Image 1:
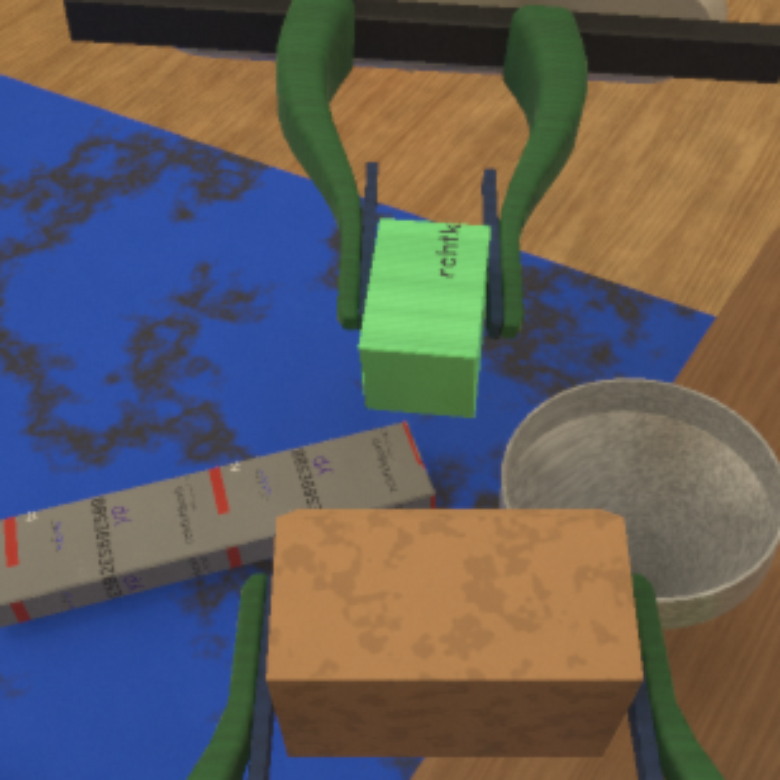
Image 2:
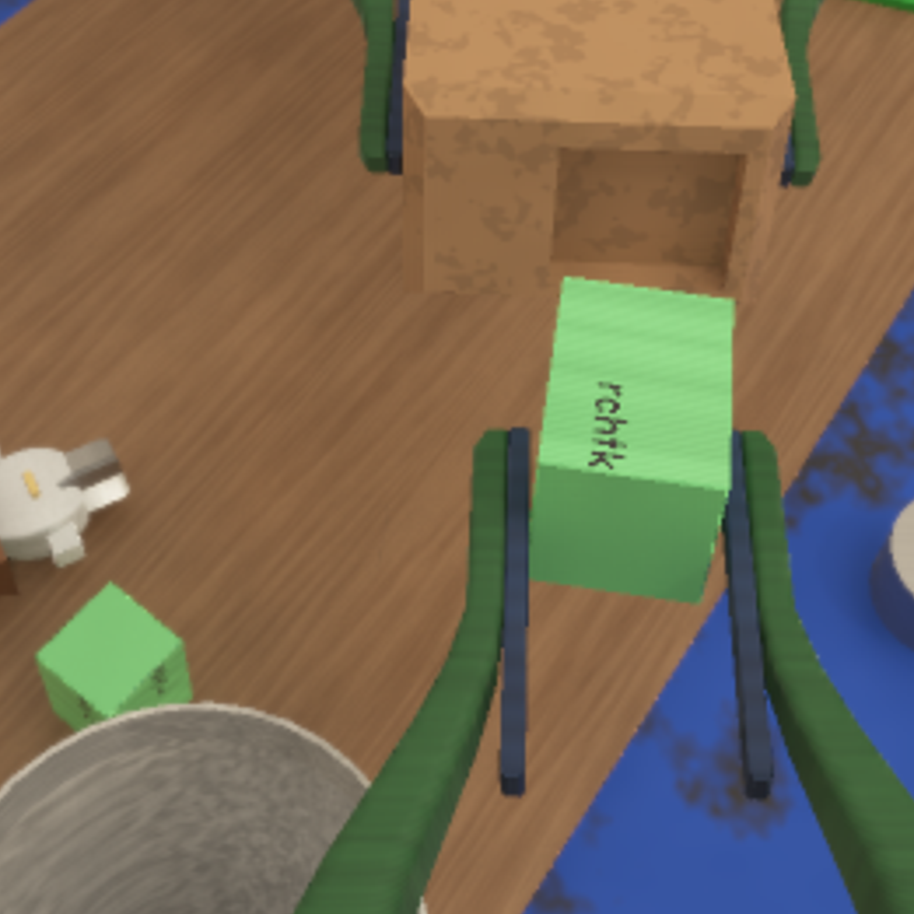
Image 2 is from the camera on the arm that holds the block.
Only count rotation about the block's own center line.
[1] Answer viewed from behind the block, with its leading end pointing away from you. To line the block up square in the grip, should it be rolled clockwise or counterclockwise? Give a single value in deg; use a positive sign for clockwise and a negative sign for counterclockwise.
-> -5
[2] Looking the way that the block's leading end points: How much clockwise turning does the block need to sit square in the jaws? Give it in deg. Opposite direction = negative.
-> -5
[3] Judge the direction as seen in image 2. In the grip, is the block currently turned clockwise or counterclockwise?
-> Clockwise
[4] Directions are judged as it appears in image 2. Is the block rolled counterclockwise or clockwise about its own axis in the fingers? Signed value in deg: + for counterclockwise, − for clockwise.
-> -5
